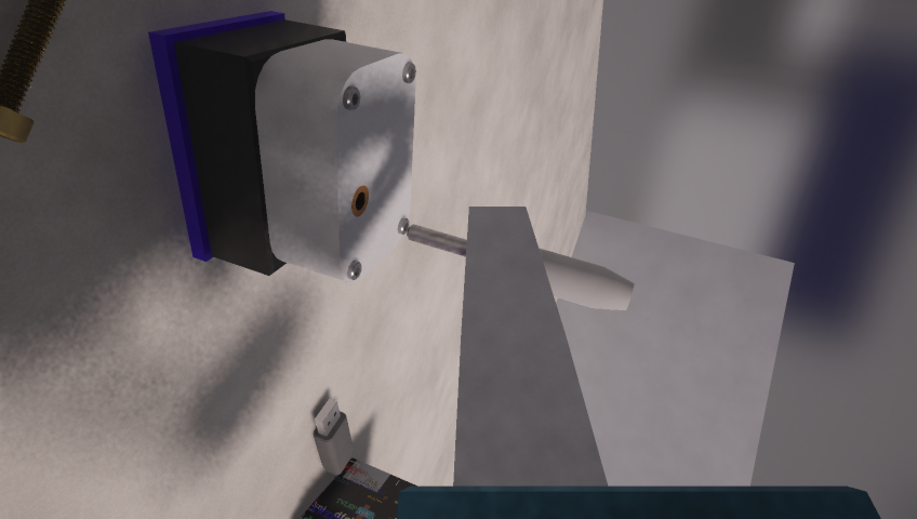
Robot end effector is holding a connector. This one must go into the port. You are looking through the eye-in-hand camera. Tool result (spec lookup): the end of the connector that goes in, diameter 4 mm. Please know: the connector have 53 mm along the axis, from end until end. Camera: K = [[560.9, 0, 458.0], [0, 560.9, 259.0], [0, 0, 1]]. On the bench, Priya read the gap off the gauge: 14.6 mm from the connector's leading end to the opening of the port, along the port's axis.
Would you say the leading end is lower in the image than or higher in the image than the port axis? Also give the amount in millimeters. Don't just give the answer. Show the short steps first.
Leading end at (409, 231), port at (360, 201)
Gap along the axis ≈ 14.6 mm
Pushed straight in, it lands at (356, 216)
Its miss has a component of 15.4 px down in the image
Scale that way ≈ 4.03 px/mm
Offset = 15.4 / 4.03 = 3.8 mm
Final answer: Lower, 3.8 mm
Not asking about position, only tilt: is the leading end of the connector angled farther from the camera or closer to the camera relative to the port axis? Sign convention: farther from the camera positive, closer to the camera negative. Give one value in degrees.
-3
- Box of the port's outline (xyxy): [355, 191, 365, 210]
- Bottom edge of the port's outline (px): (357, 210)
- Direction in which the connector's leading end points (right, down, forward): [-0.93, -0.28, 0.23]
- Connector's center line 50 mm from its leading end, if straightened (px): (616, 291)
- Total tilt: 3 degrees
